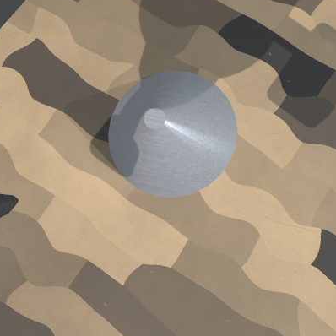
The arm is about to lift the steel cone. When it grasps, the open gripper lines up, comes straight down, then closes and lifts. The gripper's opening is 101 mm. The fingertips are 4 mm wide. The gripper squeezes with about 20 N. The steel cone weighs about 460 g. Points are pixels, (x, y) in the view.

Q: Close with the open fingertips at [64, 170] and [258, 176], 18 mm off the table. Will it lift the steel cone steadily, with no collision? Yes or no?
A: No
